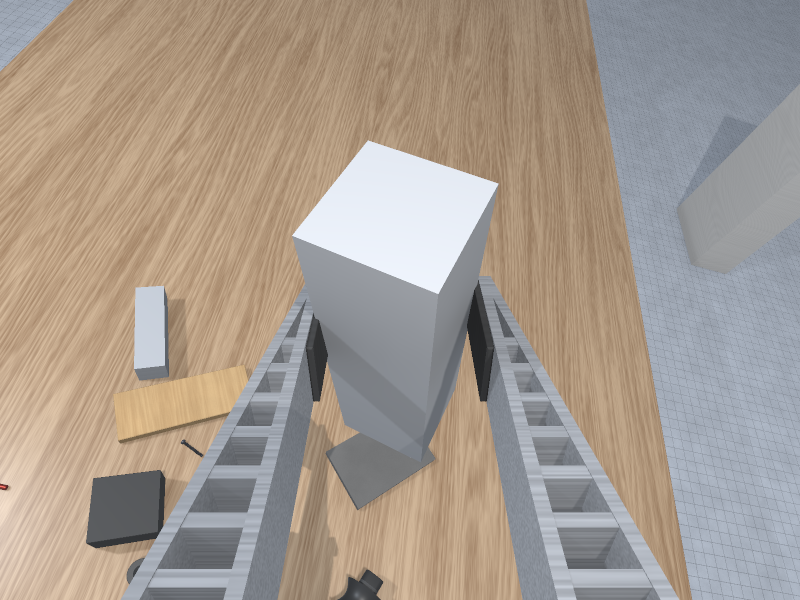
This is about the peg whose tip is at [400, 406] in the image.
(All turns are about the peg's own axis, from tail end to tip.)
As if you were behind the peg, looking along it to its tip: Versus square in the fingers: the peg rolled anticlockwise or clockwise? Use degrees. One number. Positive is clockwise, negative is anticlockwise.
26

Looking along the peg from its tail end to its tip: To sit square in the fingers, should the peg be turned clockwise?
No

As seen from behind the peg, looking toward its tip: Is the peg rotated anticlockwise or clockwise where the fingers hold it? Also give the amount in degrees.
Clockwise, 26°

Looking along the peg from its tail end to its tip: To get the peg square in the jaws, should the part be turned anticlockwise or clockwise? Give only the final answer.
Anticlockwise
